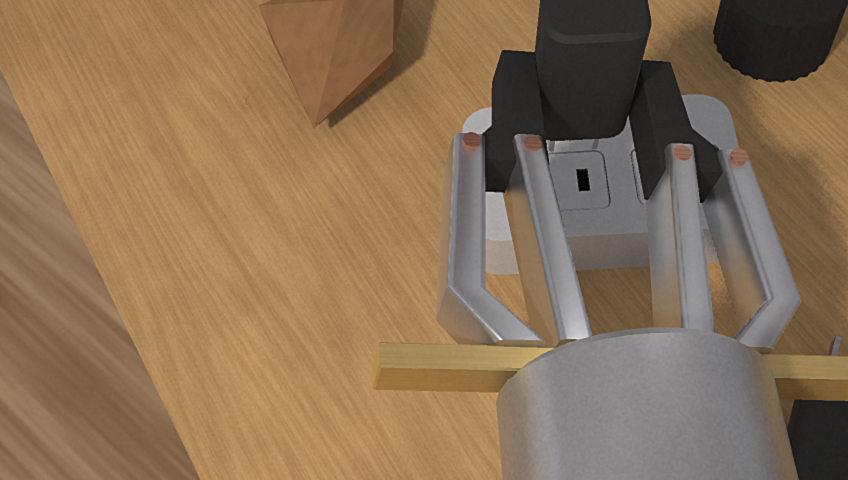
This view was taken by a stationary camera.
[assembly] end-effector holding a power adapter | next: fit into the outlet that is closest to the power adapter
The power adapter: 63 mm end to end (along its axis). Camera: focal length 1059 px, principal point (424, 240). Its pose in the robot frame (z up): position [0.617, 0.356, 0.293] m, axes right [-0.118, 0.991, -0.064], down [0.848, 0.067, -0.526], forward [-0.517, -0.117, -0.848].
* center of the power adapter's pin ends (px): (571, 142)
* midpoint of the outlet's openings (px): (562, 181)
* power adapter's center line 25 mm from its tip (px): (580, 93)
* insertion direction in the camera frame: [0.06, 0.53, 0.85]
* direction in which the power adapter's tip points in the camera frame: [0.03, 0.45, 0.89]
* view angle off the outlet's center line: 35 degrees
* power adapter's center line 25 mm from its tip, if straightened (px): (576, 86)
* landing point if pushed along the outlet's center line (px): (567, 180)
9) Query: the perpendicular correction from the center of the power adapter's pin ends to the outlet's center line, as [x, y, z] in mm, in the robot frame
[0.3, -1.6, 0.0]
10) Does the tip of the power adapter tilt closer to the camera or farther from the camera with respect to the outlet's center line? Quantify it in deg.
5 degrees farther
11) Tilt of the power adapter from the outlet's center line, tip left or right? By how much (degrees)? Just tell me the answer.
3 degrees left
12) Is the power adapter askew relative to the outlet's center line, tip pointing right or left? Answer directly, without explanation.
left
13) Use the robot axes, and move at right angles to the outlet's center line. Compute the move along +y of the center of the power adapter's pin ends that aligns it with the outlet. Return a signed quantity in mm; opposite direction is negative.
-1.6
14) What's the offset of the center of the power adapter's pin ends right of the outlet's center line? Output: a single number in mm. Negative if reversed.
1.6
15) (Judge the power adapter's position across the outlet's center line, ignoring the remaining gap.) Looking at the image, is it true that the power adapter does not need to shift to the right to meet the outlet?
Yes
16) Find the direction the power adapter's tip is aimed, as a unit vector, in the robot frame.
[-0.08, -0.05, -1.00]
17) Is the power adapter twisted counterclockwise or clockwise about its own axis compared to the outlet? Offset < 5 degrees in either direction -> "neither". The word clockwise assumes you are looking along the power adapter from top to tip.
neither
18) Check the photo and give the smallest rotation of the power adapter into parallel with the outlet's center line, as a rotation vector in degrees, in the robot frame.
[3, -5, 0]
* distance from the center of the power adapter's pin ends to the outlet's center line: 1.6 mm
